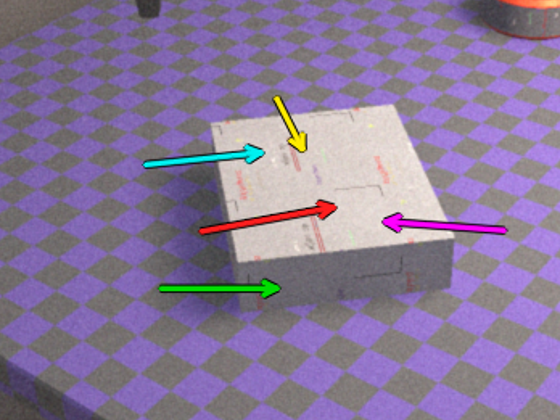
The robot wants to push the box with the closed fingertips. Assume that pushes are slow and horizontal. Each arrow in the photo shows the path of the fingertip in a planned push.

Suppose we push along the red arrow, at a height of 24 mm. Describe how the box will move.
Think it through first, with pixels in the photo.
The push goes from (201, 231) to (332, 207).
In the photo, it goes mostly right.
The center of mass is at (323, 200). Projected to the push's height, it's at (323, 193).
The push's line passes below the center of mass.
Pushing right, below the center of mass, turns it counterclockwise.
Answer: It slides, and turns counterclockwise by about 10° (seen from above).
